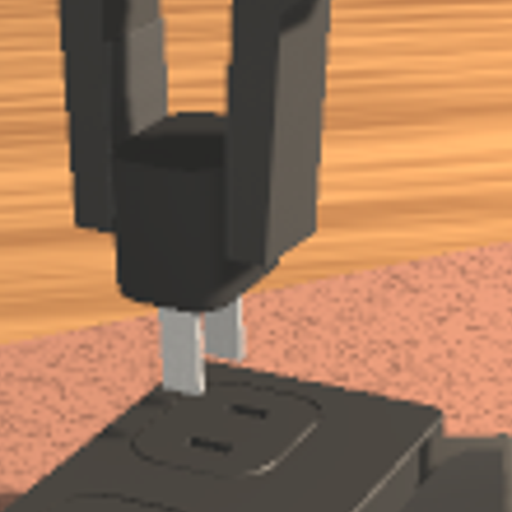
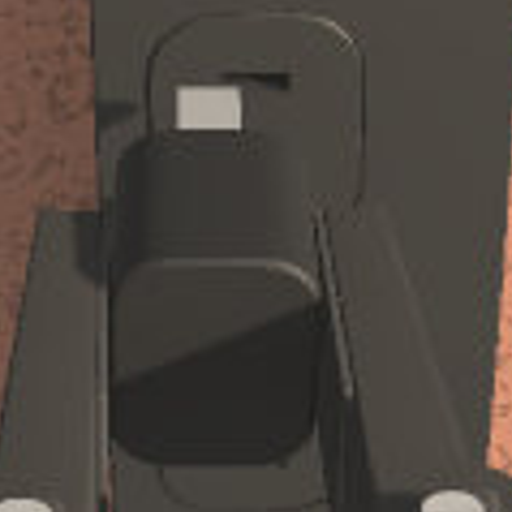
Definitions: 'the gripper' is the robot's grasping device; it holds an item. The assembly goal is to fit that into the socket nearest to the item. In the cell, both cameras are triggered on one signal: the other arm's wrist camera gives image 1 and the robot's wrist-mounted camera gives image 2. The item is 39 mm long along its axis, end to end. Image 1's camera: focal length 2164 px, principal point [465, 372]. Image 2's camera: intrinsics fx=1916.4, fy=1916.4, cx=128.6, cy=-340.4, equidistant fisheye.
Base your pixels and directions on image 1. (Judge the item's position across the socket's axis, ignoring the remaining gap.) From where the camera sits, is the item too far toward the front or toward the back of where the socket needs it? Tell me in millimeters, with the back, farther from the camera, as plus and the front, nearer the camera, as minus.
+5.1 mm

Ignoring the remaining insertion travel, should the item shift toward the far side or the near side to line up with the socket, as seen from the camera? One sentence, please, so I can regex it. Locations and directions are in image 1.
It should shift toward the near side.

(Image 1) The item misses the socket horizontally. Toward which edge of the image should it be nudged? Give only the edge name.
right
